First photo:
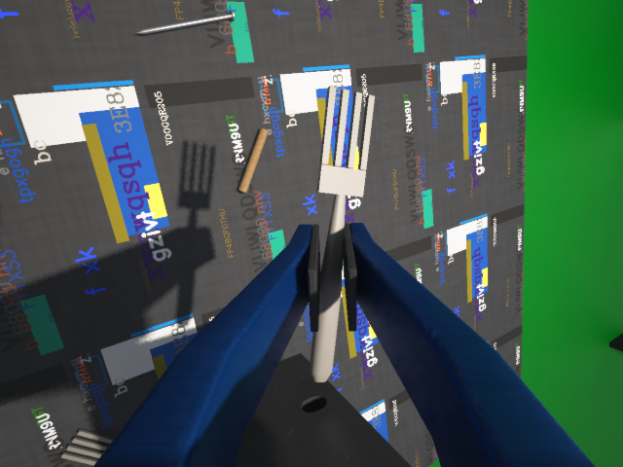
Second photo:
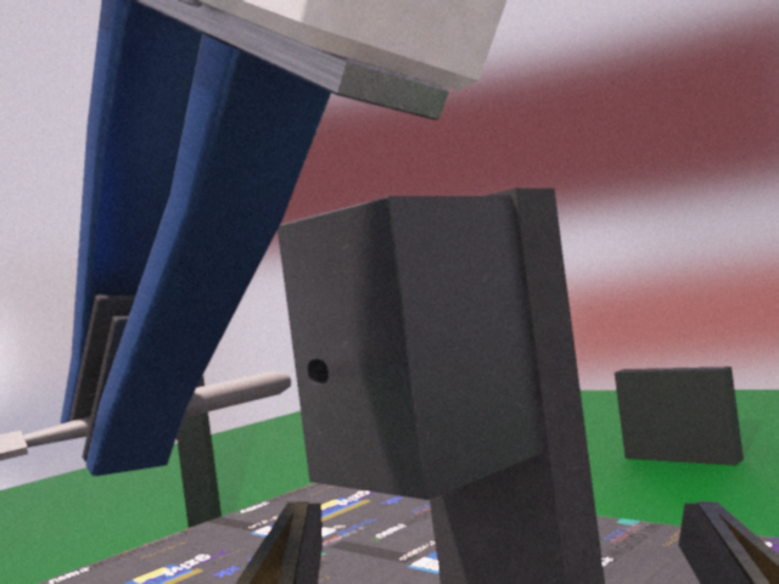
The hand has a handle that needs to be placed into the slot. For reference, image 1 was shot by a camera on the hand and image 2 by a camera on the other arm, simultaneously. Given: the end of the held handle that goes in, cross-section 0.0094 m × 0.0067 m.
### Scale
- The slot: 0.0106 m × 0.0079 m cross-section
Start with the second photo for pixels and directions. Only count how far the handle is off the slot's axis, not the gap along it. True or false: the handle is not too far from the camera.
False
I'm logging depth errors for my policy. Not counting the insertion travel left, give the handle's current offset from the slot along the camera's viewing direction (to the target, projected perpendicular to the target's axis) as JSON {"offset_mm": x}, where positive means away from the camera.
{"offset_mm": 4.0}
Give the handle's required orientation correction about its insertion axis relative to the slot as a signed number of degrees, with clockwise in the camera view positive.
-7°
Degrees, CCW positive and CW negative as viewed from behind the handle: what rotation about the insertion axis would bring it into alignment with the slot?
7°
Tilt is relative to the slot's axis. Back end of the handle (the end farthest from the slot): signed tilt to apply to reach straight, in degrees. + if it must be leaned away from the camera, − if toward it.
-15°
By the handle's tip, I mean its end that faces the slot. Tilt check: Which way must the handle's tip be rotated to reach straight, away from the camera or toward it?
The tip must be rotated 15° away from the camera.
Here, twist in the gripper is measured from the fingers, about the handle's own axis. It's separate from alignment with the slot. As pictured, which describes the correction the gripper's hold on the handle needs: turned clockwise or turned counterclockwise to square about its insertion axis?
It needs to be turned clockwise.
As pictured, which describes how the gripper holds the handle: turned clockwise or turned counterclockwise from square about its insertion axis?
It's held turned counterclockwise from square.
